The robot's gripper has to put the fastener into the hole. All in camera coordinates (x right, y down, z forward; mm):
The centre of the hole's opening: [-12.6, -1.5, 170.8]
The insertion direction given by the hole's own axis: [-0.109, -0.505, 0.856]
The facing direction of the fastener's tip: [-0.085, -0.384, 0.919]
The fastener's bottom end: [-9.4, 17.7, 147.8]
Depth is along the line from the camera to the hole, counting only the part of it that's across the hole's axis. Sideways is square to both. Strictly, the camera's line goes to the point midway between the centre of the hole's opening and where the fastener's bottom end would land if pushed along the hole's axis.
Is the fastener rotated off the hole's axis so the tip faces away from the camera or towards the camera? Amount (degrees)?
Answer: away, 8°
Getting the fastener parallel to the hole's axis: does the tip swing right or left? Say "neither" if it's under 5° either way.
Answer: neither
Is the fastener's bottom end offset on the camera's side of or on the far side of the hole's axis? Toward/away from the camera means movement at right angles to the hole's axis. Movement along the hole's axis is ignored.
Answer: far side
